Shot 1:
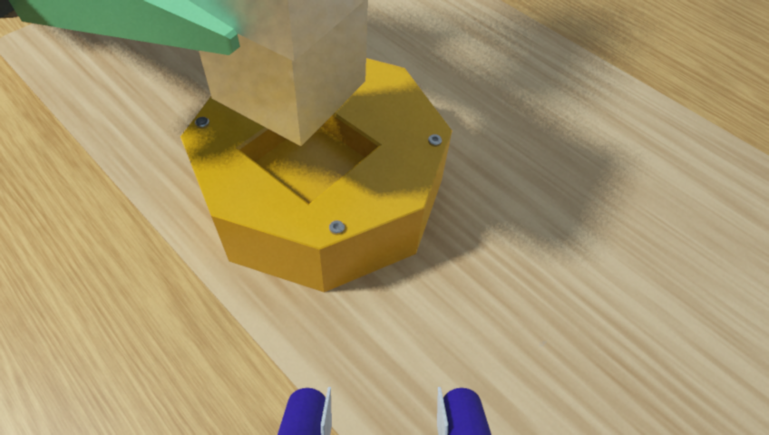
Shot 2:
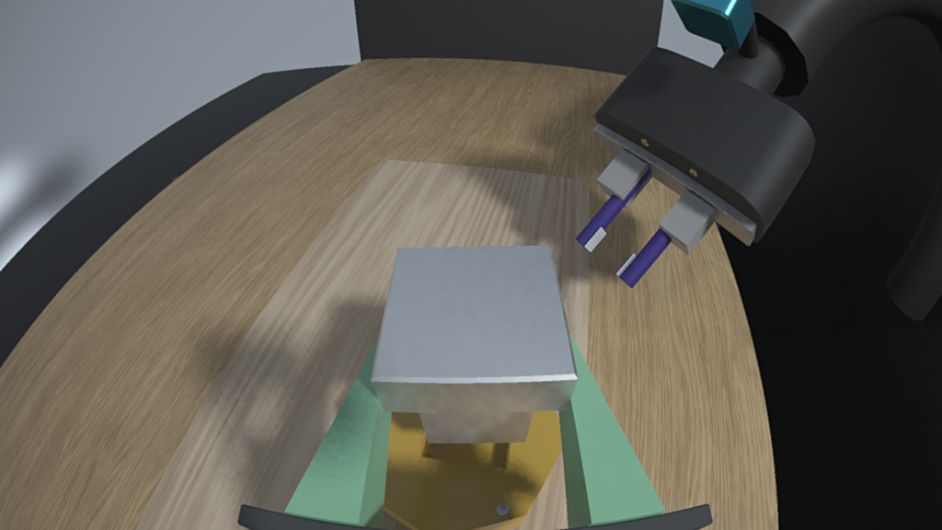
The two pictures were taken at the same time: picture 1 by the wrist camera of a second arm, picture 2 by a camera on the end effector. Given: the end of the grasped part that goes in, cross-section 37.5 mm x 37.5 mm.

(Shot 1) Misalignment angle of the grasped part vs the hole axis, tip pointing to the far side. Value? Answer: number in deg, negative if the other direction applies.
0

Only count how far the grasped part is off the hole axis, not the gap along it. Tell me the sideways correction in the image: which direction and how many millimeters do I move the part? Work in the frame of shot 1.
Right, 4.4 mm

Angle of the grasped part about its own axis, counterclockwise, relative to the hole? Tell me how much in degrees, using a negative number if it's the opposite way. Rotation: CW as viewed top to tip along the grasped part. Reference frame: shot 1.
9

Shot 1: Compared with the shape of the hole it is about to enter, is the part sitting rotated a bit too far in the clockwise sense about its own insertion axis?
No
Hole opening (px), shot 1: [309, 146]
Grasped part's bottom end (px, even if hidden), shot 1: [290, 92]
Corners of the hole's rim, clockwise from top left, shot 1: [238, 148], [309, 97], [378, 144], [308, 202]
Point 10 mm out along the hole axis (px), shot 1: [307, 128]
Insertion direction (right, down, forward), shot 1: [-0.04, 0.56, 0.83]
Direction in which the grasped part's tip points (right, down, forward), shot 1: [-0.05, 0.57, 0.82]
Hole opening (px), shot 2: [469, 425]
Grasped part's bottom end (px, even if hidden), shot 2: [476, 402]
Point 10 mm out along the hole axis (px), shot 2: [469, 416]
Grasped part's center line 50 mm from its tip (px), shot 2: [474, 327]
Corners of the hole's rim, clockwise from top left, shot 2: [438, 385], [514, 395], [505, 467], [421, 455]
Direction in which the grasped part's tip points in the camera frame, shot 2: [0.03, 0.74, 0.67]
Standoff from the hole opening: 29.4 mm
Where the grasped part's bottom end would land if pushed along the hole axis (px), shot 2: [477, 430]
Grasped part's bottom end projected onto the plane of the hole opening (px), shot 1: [298, 148]
